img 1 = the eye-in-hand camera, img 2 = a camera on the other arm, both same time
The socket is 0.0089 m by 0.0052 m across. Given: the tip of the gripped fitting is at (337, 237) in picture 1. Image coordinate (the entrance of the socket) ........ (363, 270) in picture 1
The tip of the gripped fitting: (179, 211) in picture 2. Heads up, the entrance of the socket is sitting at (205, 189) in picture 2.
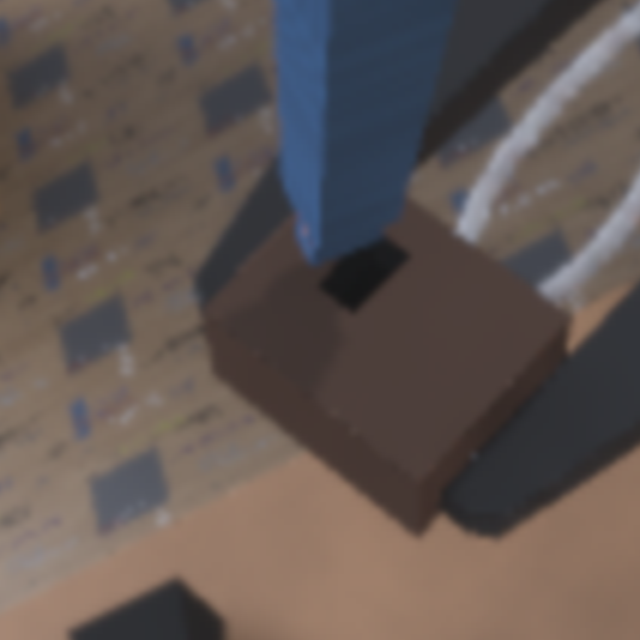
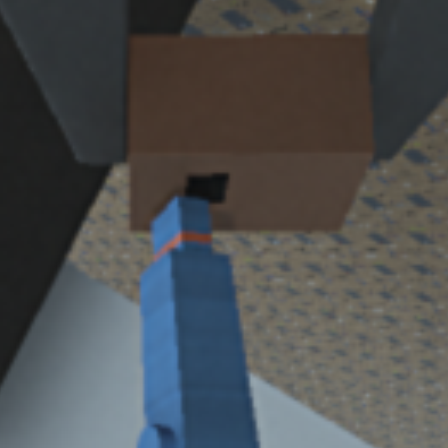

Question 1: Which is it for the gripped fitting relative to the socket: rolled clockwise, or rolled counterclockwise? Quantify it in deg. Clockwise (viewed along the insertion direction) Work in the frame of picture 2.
23° clockwise
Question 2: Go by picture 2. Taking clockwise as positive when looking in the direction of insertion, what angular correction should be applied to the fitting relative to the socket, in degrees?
-23°
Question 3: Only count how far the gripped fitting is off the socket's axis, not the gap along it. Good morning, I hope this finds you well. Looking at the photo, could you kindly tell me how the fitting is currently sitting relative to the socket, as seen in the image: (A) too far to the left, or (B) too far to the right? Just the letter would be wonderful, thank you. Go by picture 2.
A
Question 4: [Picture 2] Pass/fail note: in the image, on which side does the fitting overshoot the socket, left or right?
Left
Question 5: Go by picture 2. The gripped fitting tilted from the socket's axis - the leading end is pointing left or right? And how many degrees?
4° left
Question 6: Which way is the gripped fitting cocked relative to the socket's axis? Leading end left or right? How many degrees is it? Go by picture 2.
4° left
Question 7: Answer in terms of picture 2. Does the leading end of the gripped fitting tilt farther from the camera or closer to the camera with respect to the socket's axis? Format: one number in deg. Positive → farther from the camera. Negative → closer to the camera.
2
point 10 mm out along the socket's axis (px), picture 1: (361, 223)
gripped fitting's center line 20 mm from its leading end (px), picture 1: (347, 140)
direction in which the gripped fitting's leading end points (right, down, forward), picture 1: [0.02, 0.41, 0.91]
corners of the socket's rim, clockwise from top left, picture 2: (186, 174), (229, 173), (224, 203), (183, 204)
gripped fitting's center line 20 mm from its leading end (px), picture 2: (193, 361)
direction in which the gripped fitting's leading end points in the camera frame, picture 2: [-0.07, -0.96, 0.28]
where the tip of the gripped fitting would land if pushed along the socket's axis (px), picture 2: (178, 189)
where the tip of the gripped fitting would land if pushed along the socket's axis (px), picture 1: (338, 251)
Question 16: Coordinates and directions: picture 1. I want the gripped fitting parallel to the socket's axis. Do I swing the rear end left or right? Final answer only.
left
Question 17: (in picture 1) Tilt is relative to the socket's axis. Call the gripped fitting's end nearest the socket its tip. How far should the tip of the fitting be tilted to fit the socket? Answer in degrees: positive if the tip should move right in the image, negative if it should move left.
+4°
